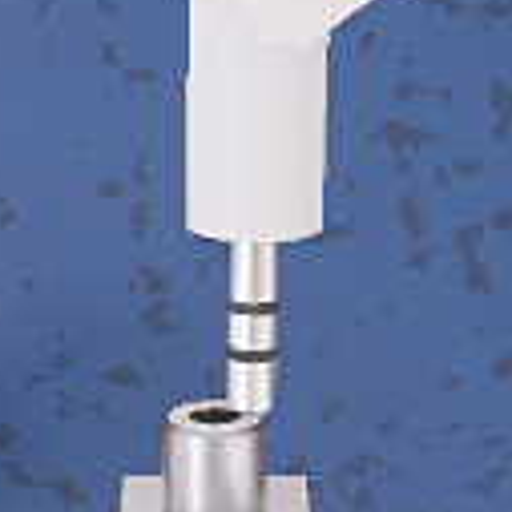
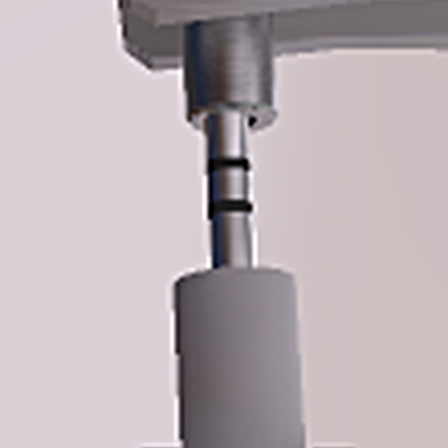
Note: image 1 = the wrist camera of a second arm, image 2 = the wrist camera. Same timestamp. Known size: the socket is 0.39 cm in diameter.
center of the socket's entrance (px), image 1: (214, 416)
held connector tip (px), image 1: (250, 411)
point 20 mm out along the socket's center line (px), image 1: (214, 146)
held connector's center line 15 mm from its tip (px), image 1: (254, 211)
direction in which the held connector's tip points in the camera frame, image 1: [-0.01, 0.94, 0.33]
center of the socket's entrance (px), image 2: (232, 121)
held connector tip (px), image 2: (225, 112)
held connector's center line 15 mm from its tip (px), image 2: (235, 295)
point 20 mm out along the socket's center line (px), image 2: (245, 363)
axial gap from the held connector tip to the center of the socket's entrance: 0.2 mm
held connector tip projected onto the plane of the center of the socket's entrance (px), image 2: (225, 110)
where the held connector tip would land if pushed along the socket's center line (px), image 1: (250, 413)
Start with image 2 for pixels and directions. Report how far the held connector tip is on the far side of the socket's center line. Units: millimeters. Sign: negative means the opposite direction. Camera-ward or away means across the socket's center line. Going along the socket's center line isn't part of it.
-2.7
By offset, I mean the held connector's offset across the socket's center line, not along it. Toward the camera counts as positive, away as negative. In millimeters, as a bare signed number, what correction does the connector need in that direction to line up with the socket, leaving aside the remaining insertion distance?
-2.7
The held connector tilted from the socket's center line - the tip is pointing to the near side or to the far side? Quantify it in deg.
0.8° to the far side
